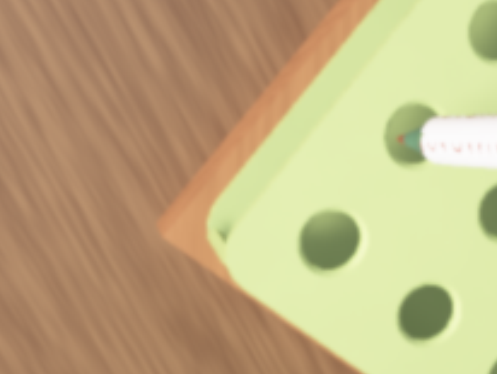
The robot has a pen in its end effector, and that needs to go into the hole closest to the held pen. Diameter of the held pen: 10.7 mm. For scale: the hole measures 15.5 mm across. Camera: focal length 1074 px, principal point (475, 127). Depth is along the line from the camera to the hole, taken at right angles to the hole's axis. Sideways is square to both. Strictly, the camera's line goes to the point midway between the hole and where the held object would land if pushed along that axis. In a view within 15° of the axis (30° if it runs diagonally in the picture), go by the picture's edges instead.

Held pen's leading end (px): (399, 139)
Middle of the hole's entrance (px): (418, 135)
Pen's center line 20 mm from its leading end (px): (435, 139)
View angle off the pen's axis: 24°
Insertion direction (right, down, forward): [-0.39, -0.18, 0.90]
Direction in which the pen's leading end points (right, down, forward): [-0.47, 0.00, 0.88]
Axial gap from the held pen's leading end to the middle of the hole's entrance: 0.84 cm
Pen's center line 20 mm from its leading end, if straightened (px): (428, 155)
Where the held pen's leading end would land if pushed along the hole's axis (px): (388, 132)
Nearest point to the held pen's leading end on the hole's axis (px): (429, 141)
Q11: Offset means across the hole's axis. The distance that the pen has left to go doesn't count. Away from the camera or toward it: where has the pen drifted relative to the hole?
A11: Toward it
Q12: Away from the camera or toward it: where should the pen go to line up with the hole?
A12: Away from it
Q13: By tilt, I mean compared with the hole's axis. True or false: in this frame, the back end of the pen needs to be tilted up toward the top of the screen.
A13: False
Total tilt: 11°
